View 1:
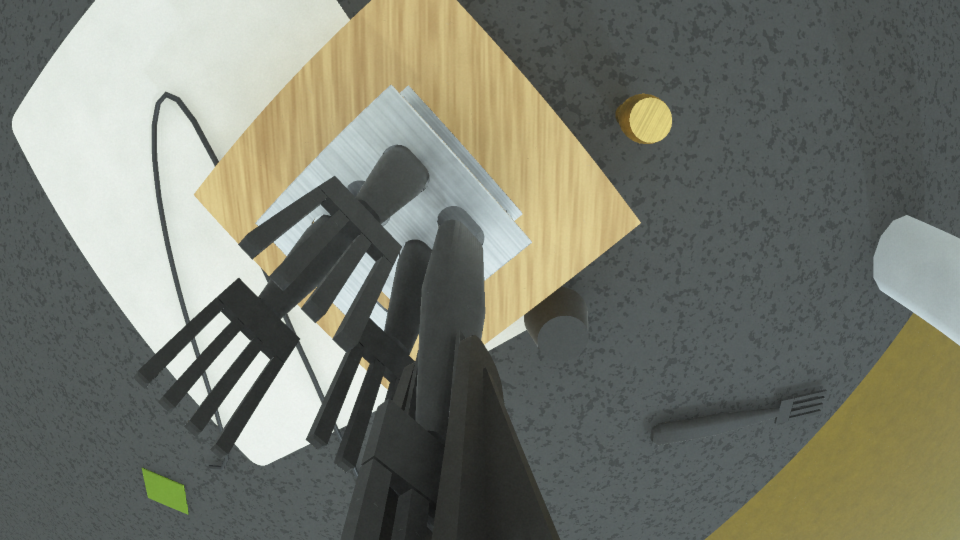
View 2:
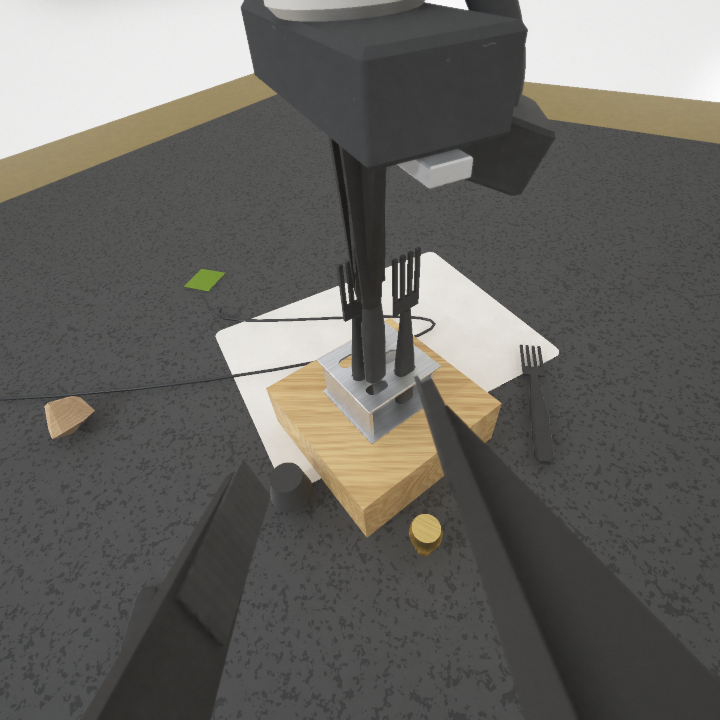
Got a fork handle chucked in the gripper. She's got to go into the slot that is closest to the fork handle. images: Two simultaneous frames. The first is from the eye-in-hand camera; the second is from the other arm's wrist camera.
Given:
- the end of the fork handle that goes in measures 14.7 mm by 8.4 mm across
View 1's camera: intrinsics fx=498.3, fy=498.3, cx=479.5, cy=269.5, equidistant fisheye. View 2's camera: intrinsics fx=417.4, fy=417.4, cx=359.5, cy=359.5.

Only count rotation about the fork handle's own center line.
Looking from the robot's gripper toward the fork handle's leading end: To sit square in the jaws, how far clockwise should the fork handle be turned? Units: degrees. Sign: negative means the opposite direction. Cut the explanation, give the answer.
13
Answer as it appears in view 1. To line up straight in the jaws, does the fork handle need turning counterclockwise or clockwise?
Clockwise
